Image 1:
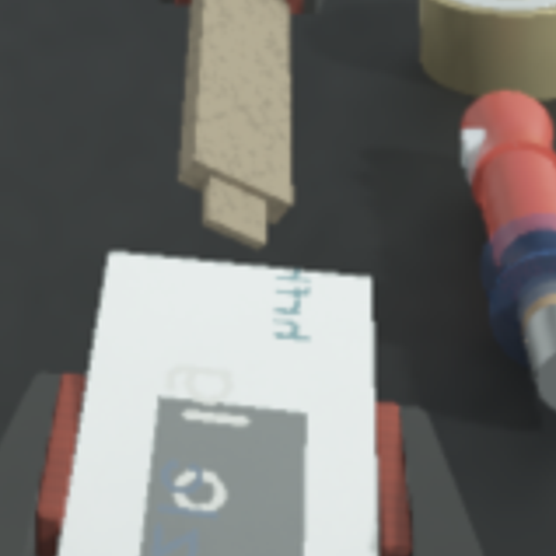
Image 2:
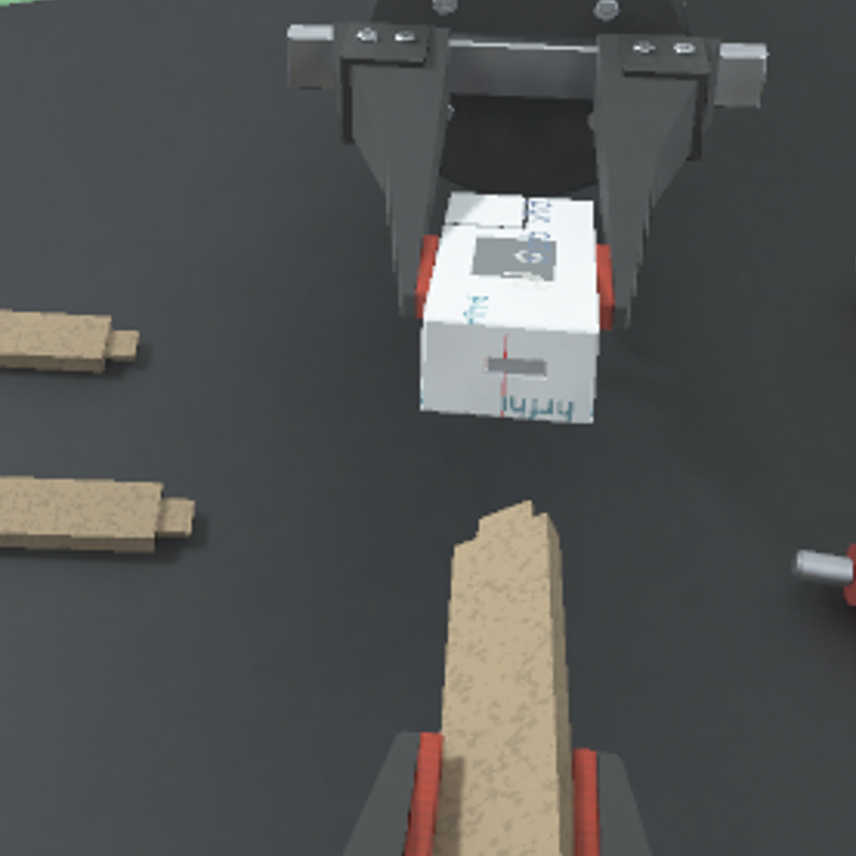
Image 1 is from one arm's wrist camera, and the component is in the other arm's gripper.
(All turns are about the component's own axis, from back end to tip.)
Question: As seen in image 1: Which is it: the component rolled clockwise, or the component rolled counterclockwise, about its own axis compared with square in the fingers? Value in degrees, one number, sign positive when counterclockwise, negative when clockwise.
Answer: -27.4
